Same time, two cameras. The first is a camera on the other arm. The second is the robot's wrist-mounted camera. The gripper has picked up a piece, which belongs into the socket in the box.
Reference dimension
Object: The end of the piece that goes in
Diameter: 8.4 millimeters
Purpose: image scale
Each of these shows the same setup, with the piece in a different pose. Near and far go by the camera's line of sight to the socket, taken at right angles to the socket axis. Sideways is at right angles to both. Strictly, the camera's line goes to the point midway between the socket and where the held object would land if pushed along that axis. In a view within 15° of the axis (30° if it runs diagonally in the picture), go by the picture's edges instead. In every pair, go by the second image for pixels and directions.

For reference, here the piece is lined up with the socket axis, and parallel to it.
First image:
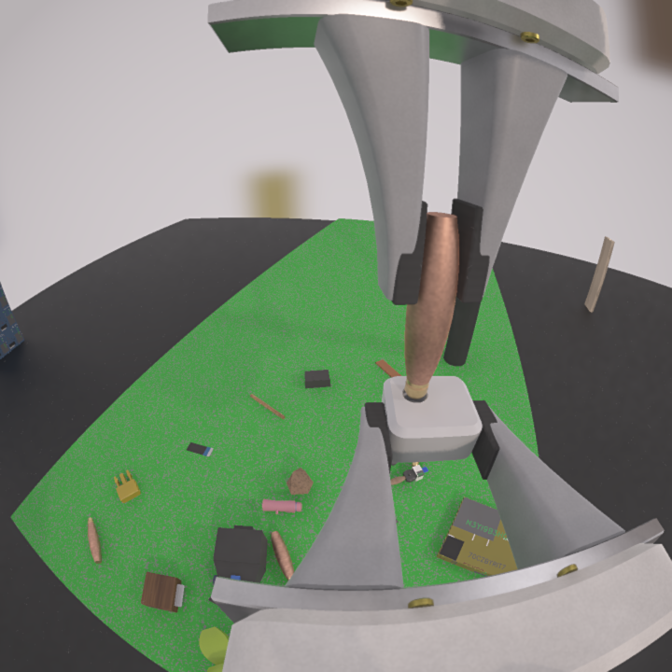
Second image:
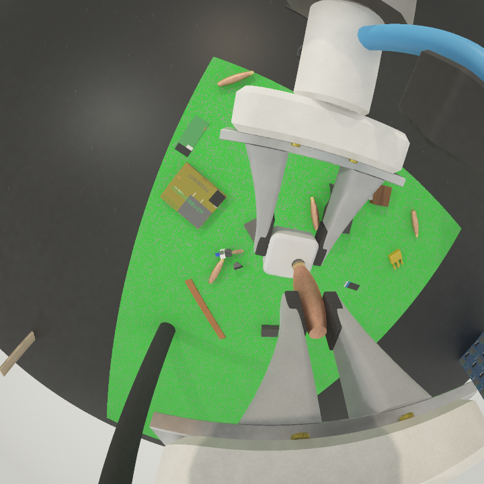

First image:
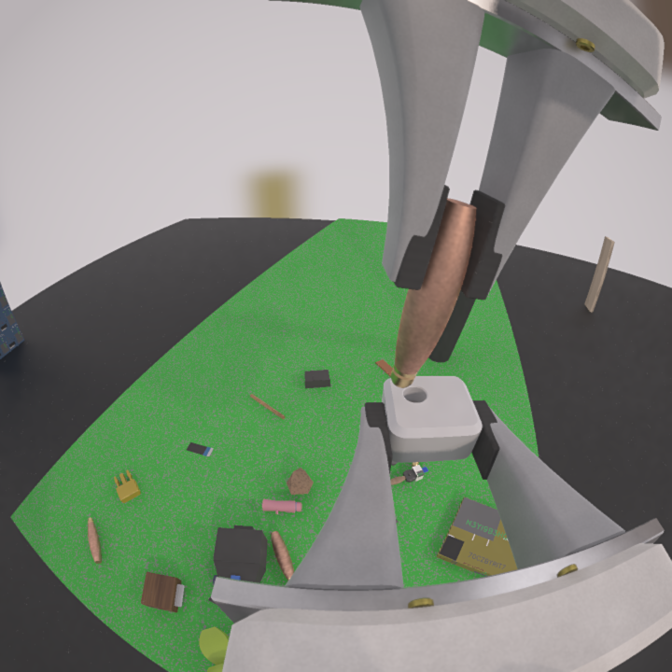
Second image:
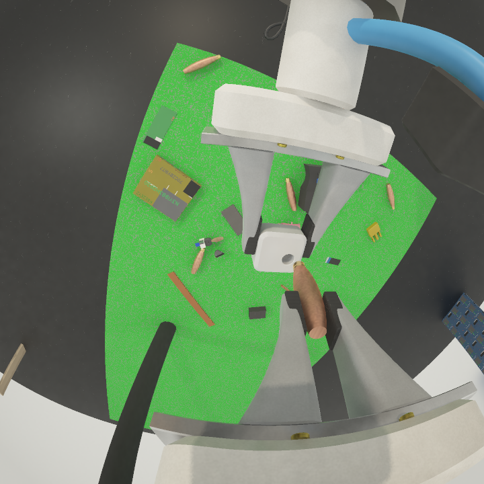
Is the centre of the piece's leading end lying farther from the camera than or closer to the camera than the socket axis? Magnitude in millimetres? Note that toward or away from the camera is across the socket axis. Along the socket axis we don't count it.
Farther, 3.8 mm
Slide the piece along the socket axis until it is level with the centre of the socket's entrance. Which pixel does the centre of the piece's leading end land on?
(296, 260)

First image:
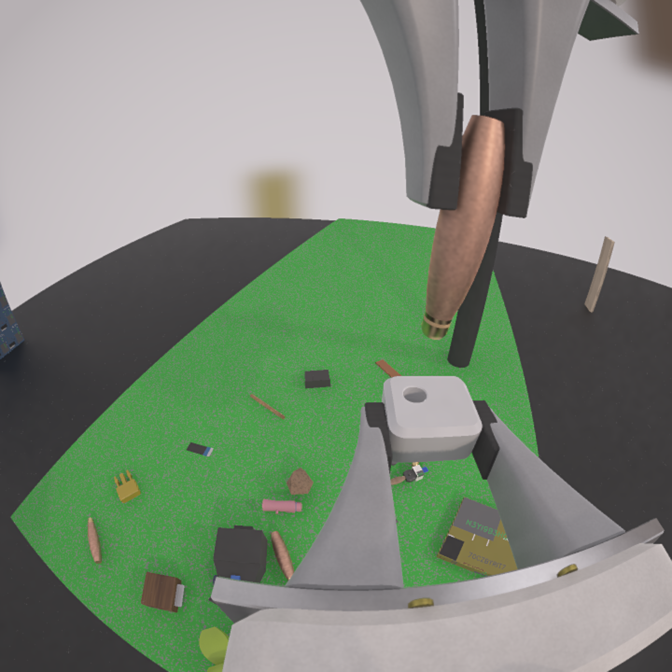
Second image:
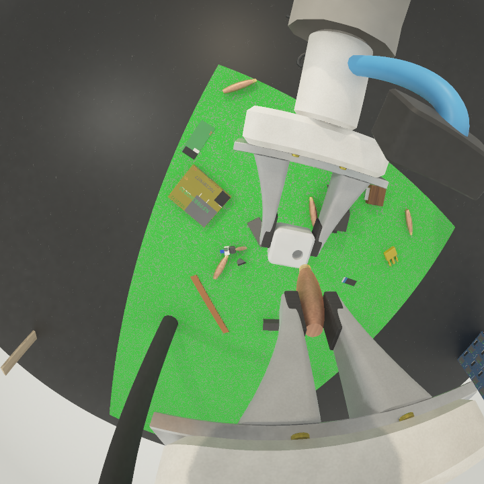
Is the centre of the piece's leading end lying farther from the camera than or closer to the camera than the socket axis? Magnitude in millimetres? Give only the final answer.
Closer, 4.1 mm
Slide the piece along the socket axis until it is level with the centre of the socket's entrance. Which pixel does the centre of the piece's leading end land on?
(298, 250)
